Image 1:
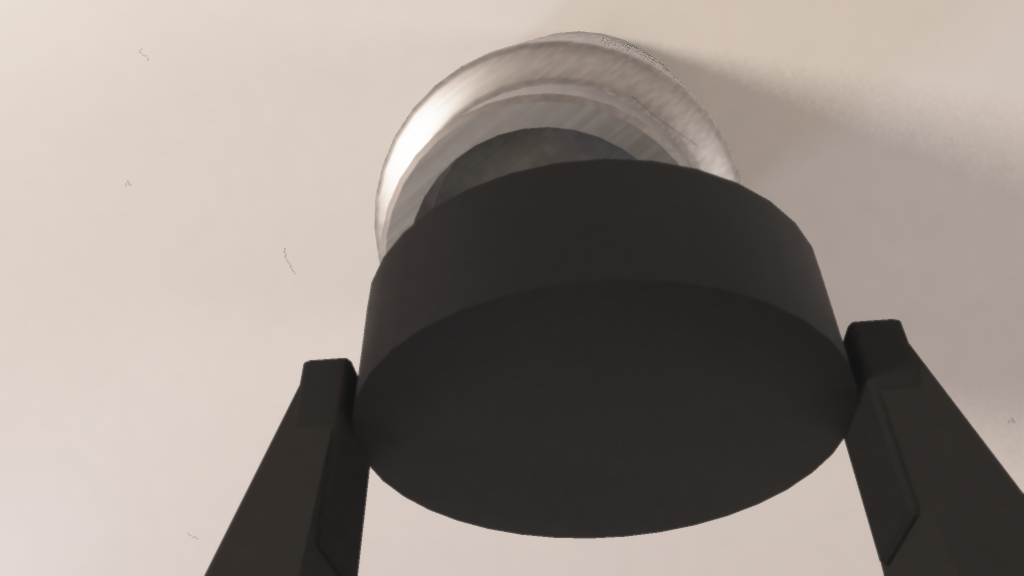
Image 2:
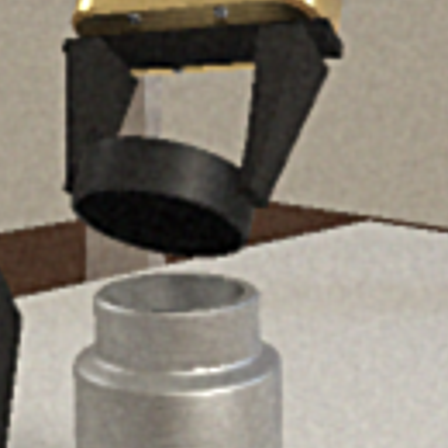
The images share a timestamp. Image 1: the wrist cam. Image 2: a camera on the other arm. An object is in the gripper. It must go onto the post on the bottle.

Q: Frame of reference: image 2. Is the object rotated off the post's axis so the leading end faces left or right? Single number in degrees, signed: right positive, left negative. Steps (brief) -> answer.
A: Leading end at (159, 225)
10 mm back along its center line: (165, 197)
If it were straight, that would be at (158, 195)
The difference has a component of 6.7 px right
At about 3.0 px/mm, that's 6.7 / 3.0 = 2.2 mm
Its tail end leans asin(2.2 / 10) = 13° that way, so its leading end points left
Answer: -13
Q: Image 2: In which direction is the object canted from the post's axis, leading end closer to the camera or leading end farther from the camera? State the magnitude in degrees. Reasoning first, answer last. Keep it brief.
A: If it were straight, the object would be seen about 79° from end-on
It's seen about 110° from end-on
Its tail end leans 110 - 79 = 31° farther from the camera, so its leading end points closer to the camera
Answer: Closer, 31 degrees
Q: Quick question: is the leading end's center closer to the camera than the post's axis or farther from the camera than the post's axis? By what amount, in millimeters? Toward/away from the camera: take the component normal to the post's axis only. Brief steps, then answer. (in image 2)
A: Image 2: leading end at (159, 225), post at (176, 290)
Image 1: leading end at (591, 324), post at (546, 268)
Let g be the gap along the axis, d the offset away from image 2's camera, and s the offset to the right in image 2
s ≈ -5.5 mm
In image 2 it looks 21.6 mm out along the axis: 0.97 g + 0.25 d = 21.6
In image 1 it looks 7.9 mm across the axis (right is positive): 0.75 d - 0.66 s = 7.9
Solving: g = 20.8 mm, d = 5.7 mm
Answer: Farther, 5.7 mm
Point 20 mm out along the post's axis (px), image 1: (534, 310)
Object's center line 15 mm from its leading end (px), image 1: (599, 420)
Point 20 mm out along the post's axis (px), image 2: (176, 230)
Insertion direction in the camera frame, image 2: [0.01, 0.99, 0.12]
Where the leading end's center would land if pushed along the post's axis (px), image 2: (160, 286)
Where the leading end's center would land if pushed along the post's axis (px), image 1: (594, 279)
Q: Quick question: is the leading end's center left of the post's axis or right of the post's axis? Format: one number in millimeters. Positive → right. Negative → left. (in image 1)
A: 7.9
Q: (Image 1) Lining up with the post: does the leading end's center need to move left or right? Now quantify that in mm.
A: Left, 7.9 mm
